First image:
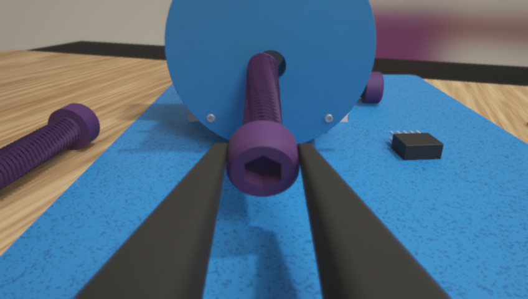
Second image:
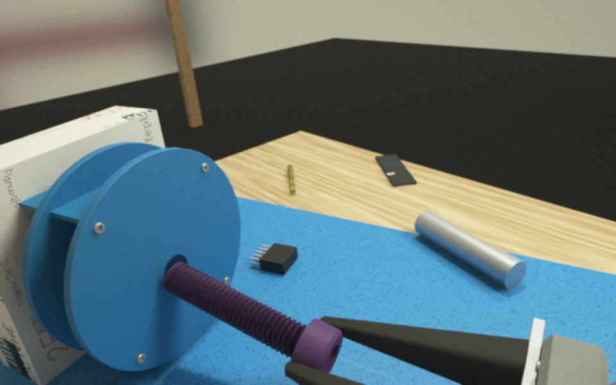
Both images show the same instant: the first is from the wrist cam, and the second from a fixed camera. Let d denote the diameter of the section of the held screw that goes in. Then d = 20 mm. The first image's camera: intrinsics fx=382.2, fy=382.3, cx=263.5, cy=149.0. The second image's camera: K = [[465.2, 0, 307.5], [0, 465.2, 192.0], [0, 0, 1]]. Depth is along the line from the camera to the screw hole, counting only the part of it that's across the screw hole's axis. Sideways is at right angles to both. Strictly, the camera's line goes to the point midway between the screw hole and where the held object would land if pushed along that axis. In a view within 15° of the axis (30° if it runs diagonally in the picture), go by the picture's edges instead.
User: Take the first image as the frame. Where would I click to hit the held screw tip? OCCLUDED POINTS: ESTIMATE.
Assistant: (262, 66)
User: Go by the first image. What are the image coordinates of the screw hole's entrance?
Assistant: (270, 65)
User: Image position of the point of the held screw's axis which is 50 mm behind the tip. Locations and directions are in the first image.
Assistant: (262, 104)
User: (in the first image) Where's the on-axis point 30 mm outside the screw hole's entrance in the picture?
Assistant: (271, 75)
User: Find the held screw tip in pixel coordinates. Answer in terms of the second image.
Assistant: (174, 276)
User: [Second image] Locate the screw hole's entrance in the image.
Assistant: (176, 270)
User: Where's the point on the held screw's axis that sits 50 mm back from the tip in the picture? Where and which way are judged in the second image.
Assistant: (241, 311)
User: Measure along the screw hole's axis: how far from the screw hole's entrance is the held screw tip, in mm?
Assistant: 3.6 mm
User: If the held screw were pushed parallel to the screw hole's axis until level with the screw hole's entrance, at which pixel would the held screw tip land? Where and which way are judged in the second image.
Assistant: (170, 274)
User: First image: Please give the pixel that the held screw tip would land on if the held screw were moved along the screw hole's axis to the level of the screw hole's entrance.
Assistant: (262, 65)
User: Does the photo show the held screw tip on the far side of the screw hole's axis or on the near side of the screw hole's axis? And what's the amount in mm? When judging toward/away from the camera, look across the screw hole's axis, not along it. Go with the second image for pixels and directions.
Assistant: Near side, 3.9 mm
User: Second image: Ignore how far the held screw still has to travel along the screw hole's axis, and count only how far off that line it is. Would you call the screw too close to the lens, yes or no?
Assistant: Yes
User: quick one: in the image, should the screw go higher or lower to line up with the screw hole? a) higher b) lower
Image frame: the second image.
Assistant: a
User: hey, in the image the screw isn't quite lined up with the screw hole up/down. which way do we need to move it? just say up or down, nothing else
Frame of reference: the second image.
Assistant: up
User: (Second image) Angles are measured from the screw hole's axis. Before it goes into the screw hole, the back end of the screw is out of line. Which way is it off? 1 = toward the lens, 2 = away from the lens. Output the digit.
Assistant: 2
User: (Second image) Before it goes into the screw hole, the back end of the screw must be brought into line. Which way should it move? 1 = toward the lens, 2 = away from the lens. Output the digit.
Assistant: 1
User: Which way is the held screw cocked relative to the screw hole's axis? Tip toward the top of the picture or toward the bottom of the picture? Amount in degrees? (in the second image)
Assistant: Up, 9°
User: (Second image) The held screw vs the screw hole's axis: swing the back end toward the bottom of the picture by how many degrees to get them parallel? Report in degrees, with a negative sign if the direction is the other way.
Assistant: -9
